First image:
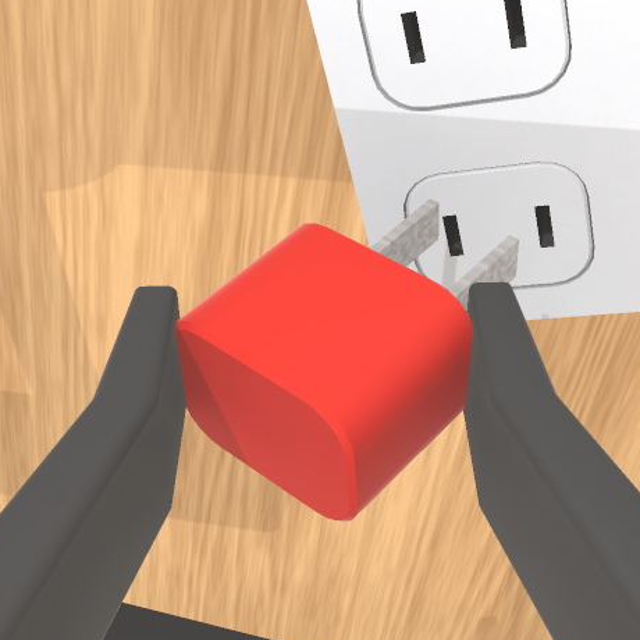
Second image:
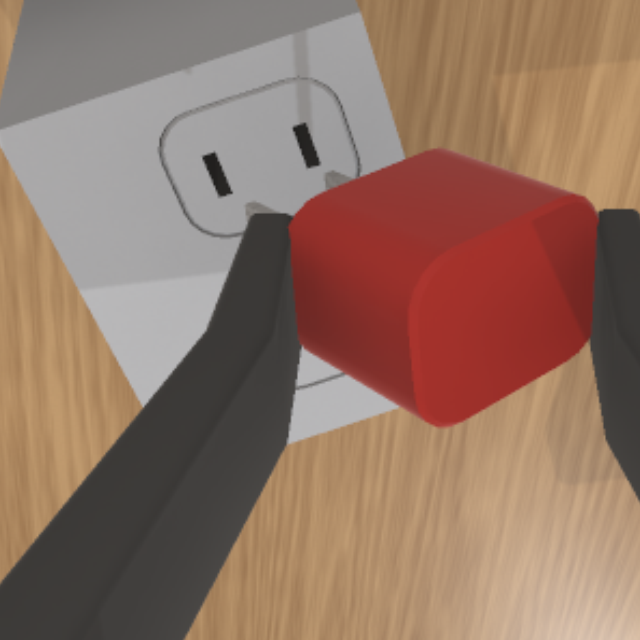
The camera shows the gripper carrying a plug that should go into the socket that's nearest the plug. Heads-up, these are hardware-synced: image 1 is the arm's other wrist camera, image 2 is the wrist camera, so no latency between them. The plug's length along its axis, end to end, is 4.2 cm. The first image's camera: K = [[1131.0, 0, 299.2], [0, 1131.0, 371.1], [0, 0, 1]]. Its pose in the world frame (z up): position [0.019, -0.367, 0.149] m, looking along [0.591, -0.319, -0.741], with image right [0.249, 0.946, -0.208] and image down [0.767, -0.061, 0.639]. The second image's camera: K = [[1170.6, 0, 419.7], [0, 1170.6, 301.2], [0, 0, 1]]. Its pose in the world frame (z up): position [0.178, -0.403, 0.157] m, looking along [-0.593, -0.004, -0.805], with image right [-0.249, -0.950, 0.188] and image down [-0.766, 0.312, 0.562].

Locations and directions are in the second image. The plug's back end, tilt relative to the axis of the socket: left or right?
right

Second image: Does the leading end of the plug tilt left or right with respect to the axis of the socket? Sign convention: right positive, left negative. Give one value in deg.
-31

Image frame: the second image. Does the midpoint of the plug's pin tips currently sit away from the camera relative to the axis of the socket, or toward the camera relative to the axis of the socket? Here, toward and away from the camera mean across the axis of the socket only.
away

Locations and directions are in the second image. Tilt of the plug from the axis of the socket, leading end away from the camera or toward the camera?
away

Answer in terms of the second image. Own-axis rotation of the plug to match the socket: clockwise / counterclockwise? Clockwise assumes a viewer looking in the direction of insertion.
counterclockwise

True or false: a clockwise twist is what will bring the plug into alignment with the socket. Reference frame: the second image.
False

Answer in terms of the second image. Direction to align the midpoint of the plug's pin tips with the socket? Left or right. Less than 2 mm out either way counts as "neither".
left
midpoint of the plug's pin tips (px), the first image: (474, 235)
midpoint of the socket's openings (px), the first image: (498, 231)
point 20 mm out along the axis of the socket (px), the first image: (485, 318)
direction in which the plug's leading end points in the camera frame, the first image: [0.67, -0.58, 0.47]
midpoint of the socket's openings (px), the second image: (262, 160)
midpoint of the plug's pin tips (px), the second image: (291, 208)
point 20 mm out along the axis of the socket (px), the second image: (275, 237)
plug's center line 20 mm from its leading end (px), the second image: (386, 252)
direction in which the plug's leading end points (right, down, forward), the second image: [-0.65, -0.32, 0.69]
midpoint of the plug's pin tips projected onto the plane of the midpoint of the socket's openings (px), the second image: (286, 181)
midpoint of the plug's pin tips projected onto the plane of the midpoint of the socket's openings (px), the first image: (479, 206)
